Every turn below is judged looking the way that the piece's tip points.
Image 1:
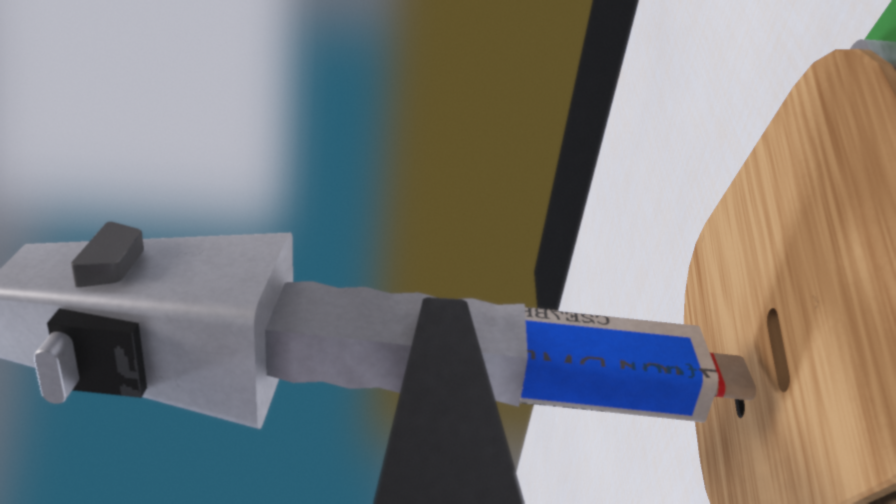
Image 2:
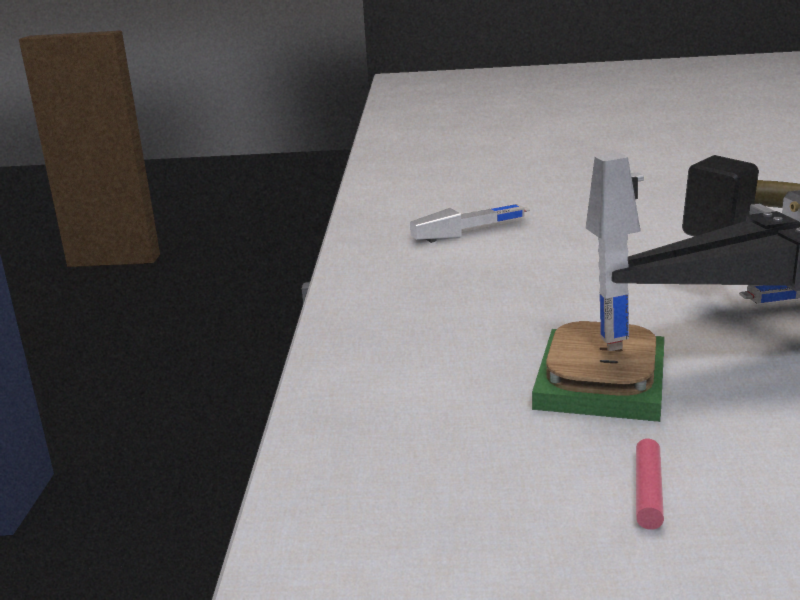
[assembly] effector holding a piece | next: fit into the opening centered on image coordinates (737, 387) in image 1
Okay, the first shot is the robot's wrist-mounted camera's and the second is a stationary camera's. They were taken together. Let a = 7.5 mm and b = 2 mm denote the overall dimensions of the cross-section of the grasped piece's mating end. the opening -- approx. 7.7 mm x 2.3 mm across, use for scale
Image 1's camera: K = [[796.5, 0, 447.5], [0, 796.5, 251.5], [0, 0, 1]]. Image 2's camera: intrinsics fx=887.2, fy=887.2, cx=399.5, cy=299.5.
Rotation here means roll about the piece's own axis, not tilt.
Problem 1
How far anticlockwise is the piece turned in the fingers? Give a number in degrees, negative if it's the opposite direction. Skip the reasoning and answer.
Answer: 0.0
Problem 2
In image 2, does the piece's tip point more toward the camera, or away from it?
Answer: Away
